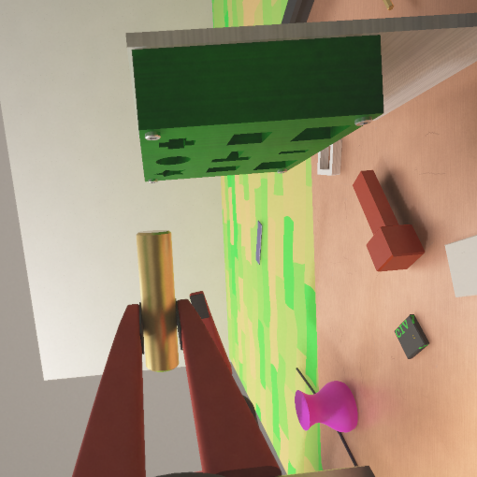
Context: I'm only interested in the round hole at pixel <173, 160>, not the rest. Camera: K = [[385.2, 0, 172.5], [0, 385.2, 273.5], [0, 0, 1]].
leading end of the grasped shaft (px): (153, 231)
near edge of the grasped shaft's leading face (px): (153, 232)
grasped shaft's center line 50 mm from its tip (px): (159, 324)
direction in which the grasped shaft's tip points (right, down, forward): [-0.06, -0.98, -0.18]
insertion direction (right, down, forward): [-0.08, -0.99, -0.06]
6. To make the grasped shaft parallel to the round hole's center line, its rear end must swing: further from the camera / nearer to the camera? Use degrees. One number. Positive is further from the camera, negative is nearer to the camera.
-7
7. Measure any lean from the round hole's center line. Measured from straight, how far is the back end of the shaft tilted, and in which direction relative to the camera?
7°, away from the camera
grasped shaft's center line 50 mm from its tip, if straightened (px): (161, 327)
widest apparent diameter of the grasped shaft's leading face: 31 px
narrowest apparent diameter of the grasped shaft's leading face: 2 px
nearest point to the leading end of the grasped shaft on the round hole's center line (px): (178, 230)
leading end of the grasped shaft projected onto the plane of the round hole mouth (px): (147, 157)
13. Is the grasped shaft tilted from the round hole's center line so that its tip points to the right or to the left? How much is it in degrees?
right, 1 degree
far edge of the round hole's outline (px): (173, 164)
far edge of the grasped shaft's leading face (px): (153, 230)
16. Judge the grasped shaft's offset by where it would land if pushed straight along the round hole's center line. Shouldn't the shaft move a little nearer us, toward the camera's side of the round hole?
No
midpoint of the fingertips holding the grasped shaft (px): (158, 310)
